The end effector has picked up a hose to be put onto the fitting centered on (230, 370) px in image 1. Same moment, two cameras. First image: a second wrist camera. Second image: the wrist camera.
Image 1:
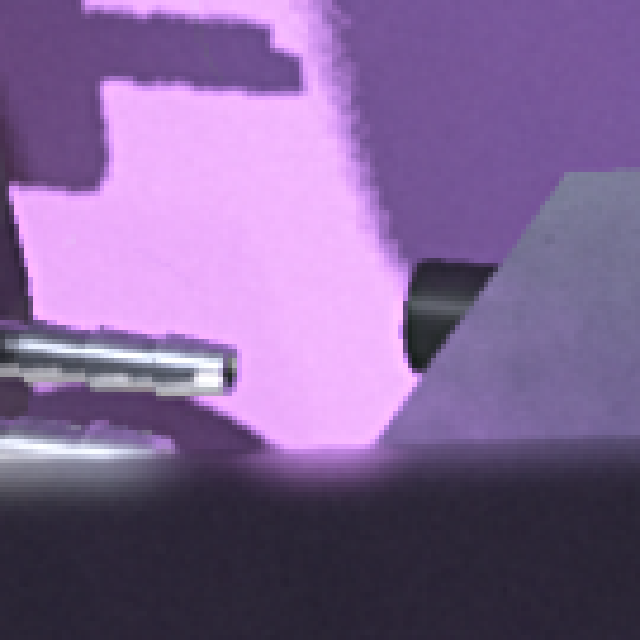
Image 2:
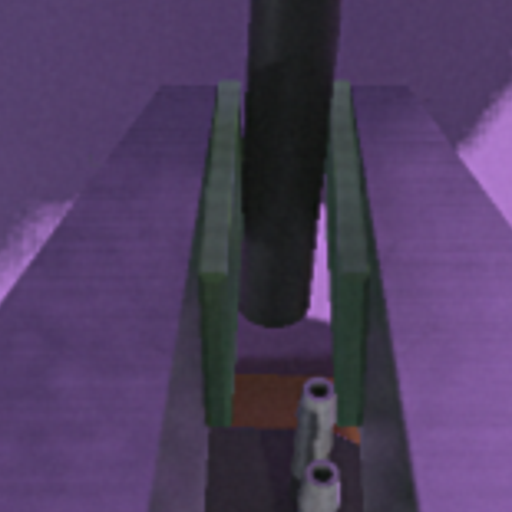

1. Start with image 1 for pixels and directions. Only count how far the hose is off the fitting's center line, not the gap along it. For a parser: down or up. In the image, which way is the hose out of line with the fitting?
up
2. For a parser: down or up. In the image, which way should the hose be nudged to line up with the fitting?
down
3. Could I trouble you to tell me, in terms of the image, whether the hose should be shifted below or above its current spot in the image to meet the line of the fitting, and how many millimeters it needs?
Below, 4.5 mm
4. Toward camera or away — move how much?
3.2 mm away from the camera.
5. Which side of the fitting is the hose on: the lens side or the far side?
the lens side
